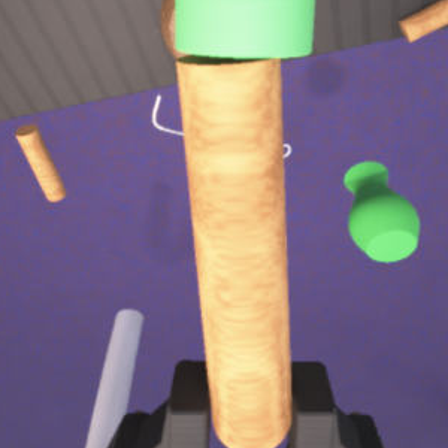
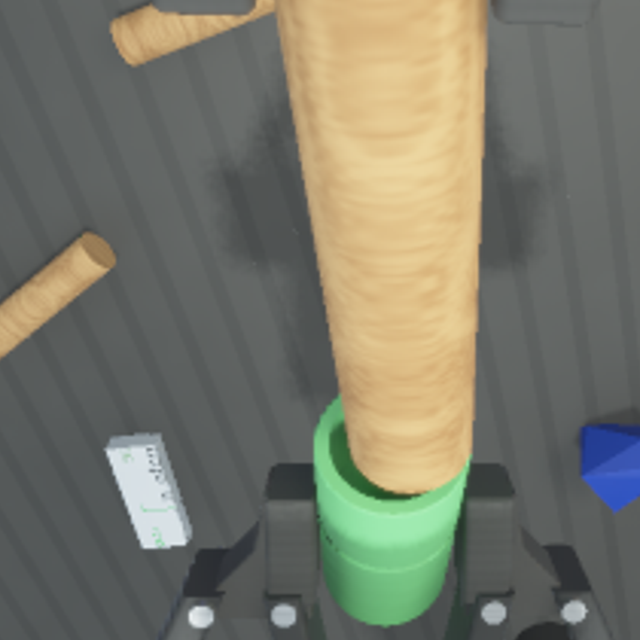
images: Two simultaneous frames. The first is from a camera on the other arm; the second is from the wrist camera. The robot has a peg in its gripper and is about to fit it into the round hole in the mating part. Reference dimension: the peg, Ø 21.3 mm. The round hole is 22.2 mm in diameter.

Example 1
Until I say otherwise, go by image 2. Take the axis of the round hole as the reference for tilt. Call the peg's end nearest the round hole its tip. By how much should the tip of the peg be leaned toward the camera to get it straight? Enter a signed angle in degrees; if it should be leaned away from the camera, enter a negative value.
-2°
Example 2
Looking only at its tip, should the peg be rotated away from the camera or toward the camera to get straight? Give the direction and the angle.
Away from the camera, 2°
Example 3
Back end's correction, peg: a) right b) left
a
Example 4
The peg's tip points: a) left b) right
b
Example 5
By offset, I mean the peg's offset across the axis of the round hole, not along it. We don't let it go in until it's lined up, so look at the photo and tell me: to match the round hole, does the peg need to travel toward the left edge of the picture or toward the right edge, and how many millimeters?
Toward the left edge, 3.1 mm
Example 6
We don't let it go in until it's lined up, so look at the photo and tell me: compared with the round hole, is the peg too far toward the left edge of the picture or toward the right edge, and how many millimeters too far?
Toward the right edge, 3.1 mm
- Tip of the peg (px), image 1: (228, 56)
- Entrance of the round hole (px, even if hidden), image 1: (243, 50)
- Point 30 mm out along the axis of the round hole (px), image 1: (239, 186)
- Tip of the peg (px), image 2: (410, 436)
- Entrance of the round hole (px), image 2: (392, 442)
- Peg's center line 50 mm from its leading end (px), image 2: (396, 226)
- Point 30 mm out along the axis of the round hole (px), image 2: (399, 338)
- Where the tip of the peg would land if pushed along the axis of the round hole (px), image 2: (410, 440)
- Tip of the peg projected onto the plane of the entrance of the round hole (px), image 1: (228, 49)
